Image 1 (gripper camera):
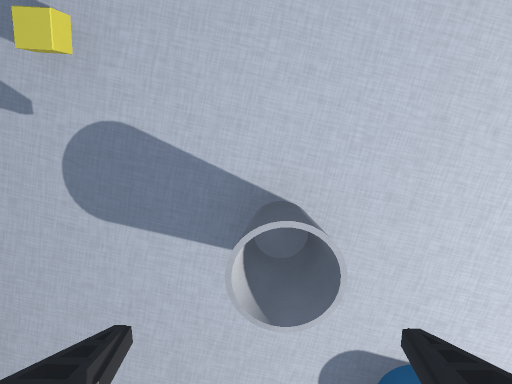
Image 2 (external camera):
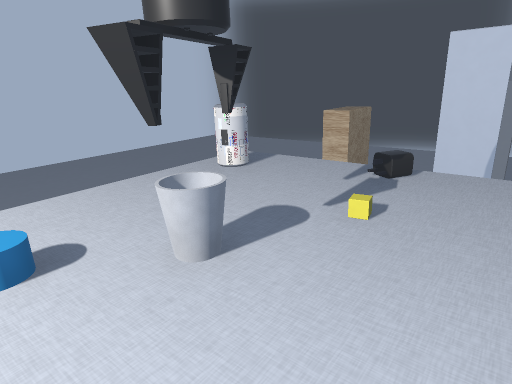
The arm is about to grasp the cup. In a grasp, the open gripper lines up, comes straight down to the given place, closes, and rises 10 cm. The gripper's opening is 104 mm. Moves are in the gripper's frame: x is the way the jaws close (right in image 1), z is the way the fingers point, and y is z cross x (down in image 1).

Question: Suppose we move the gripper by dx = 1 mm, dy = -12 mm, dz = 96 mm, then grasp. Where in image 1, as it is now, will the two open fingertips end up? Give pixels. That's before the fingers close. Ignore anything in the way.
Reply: (185, 224) and (350, 225)

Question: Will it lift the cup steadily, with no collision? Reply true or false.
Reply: true
